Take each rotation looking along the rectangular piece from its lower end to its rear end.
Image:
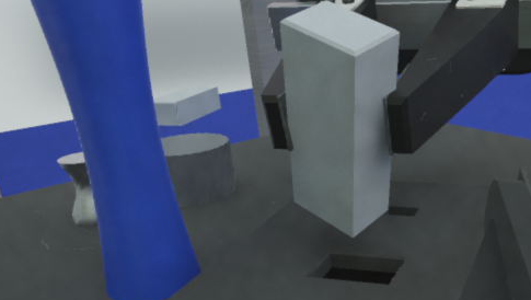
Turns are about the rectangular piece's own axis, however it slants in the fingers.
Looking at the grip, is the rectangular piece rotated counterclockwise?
yes

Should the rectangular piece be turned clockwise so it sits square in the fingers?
yes
